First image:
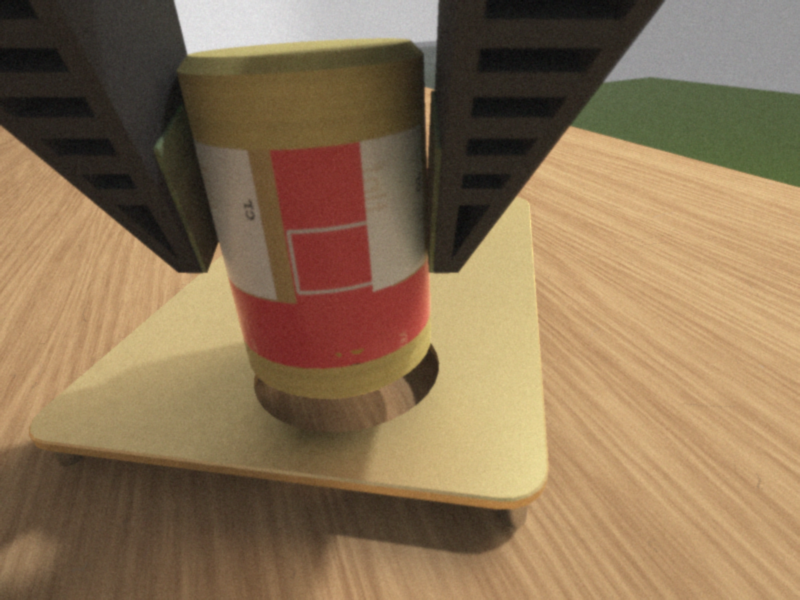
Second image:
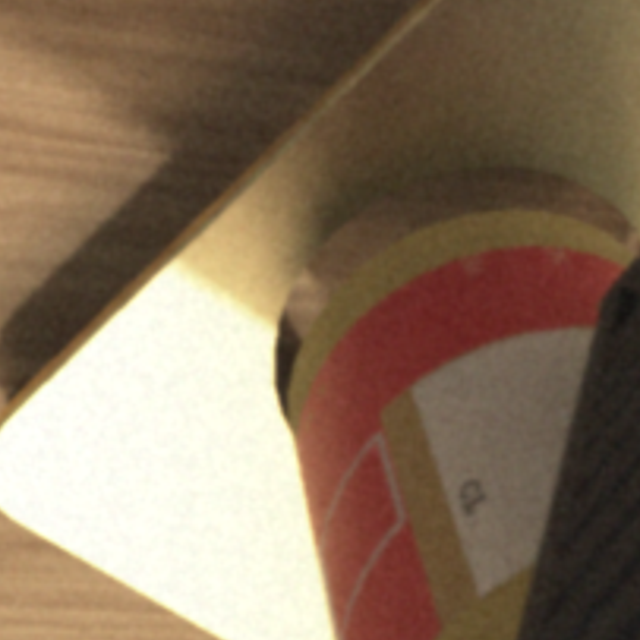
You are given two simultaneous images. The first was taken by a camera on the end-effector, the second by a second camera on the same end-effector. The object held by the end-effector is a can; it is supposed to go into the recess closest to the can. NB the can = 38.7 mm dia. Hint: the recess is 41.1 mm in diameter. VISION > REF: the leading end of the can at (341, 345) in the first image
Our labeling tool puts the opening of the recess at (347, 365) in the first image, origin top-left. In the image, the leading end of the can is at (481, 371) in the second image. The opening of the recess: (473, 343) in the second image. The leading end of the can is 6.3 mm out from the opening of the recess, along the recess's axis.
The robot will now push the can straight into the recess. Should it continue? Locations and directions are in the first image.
No. Shift the can 1.0 mm to the far side. Then slide it straight in.
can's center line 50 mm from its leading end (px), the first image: (309, 99)
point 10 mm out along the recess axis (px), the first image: (342, 328)
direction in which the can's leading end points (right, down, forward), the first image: [0.05, 0.87, 0.50]
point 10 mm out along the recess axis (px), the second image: (496, 400)
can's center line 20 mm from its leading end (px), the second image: (533, 502)
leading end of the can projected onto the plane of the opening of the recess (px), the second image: (467, 335)
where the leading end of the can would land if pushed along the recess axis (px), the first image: (344, 368)
